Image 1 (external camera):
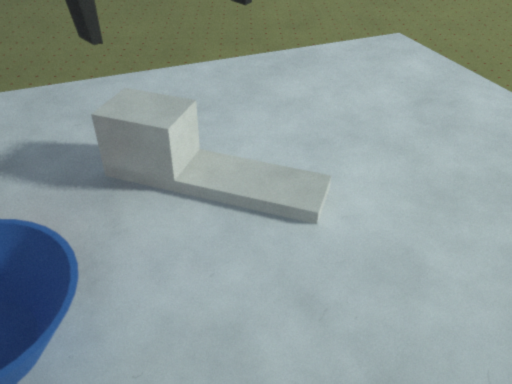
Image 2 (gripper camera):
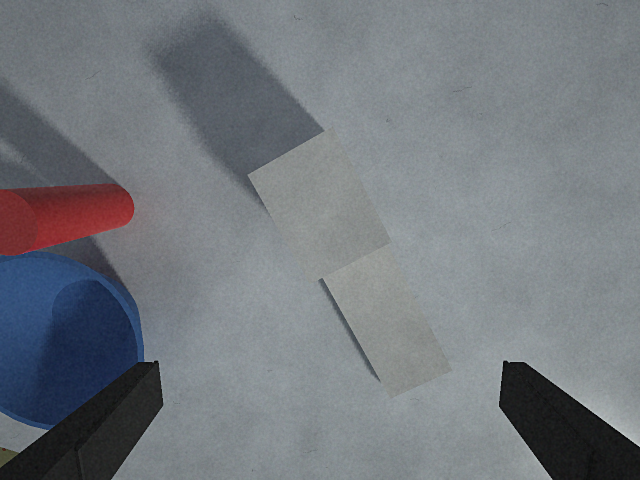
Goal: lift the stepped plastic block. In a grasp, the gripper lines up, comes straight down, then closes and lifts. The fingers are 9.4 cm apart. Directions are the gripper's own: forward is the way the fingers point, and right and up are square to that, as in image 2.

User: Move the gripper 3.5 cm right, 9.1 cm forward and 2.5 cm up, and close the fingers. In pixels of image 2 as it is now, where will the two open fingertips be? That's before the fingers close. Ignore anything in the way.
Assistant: (305, 235) and (486, 233)

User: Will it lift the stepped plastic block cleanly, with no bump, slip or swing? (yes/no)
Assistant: no
